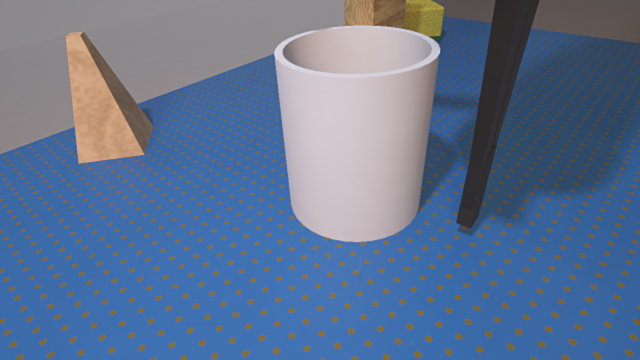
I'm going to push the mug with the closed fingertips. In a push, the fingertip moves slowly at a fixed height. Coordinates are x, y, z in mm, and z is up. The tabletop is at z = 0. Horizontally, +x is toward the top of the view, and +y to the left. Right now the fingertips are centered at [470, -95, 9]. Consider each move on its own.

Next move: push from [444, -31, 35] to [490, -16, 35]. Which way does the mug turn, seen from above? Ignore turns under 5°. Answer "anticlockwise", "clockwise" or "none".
clockwise

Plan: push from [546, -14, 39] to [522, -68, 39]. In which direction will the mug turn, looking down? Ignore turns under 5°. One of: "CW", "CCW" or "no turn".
CW

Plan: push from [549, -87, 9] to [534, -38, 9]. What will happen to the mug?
It slides, and turns counterclockwise by about 35° (seen from above).

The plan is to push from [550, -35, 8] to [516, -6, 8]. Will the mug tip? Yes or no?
No

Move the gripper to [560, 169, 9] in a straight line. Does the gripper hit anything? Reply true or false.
true

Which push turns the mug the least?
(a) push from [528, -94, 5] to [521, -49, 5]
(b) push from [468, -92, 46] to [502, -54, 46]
(b)

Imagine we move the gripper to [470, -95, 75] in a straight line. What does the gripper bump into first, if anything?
Nothing

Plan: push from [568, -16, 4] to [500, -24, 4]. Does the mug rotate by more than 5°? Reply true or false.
true

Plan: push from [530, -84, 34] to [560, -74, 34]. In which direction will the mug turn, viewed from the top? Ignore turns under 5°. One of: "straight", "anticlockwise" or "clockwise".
anticlockwise

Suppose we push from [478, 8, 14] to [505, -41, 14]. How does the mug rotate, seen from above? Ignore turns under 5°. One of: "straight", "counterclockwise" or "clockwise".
straight
